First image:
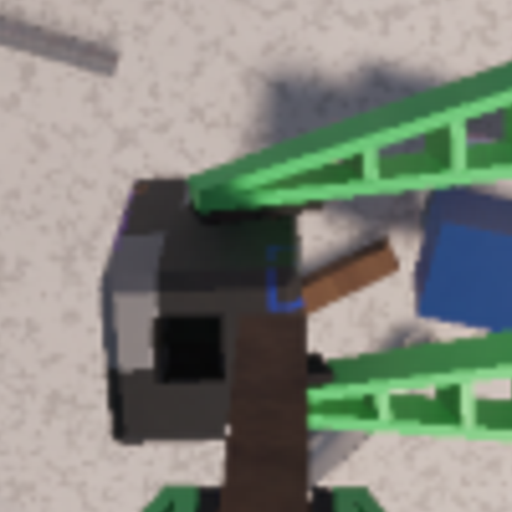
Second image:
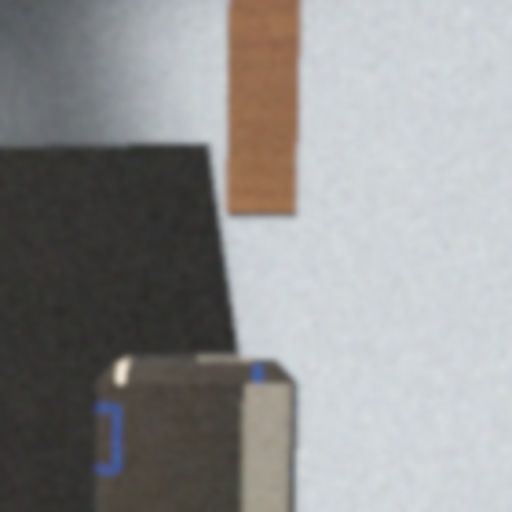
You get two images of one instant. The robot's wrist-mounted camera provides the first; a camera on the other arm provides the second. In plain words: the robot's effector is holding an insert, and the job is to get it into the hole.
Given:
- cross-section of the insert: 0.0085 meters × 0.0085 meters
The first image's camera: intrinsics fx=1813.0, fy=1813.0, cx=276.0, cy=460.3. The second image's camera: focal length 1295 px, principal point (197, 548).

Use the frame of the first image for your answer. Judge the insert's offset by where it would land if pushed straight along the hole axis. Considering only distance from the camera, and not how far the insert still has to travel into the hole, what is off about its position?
It is too close to the camera
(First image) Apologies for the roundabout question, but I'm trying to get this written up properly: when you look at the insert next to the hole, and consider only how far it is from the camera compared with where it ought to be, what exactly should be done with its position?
Move it farther from the camera
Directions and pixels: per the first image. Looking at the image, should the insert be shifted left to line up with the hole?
Yes
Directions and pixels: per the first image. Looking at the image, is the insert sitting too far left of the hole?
No
